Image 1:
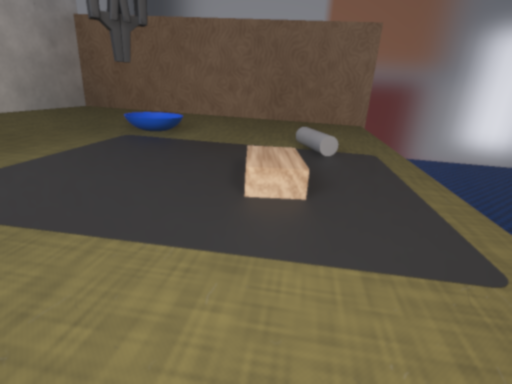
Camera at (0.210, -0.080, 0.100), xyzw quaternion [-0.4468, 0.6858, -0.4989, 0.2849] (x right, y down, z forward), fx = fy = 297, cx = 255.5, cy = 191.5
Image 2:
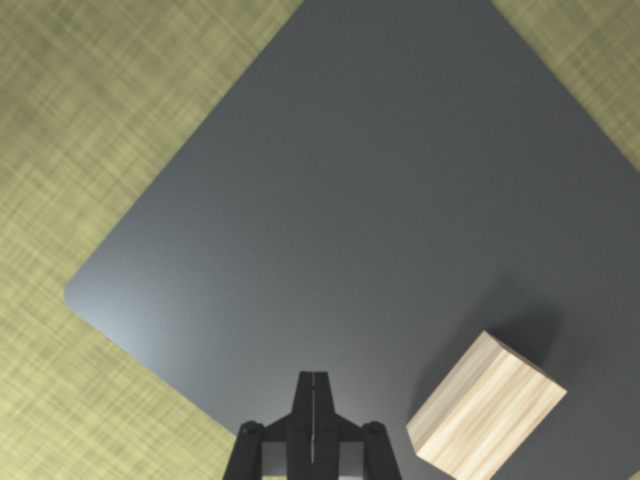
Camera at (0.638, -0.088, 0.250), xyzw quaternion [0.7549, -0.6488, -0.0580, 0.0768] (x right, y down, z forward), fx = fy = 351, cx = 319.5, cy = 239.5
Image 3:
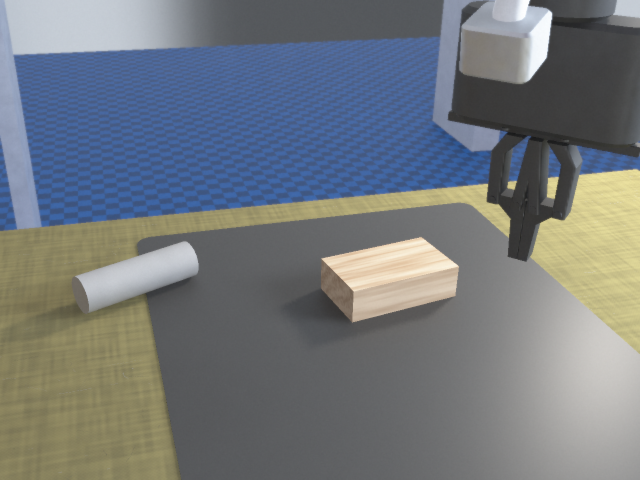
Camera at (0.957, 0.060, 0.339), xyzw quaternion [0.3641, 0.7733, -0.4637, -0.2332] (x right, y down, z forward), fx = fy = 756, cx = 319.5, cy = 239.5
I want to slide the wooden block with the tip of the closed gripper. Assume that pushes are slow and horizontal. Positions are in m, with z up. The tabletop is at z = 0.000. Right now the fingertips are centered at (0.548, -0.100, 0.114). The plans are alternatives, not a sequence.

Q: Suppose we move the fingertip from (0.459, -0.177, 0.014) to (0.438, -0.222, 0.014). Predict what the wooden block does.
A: It slides, and turns counterclockwise by about 30° (seen from above).

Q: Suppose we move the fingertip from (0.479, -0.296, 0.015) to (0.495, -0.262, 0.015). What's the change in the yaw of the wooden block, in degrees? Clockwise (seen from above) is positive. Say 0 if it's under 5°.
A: -19

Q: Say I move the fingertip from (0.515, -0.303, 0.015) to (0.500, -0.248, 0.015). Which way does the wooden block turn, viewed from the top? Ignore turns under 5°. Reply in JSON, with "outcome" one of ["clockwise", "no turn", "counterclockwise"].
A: {"outcome": "counterclockwise"}

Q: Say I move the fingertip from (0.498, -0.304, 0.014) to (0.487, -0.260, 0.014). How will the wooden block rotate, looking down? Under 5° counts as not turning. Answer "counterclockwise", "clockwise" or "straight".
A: counterclockwise

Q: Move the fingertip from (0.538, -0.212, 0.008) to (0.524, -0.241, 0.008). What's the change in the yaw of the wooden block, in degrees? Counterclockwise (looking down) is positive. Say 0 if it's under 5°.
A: -19

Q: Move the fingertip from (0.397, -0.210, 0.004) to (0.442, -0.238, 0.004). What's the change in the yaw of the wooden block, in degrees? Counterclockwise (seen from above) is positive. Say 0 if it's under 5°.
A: 12
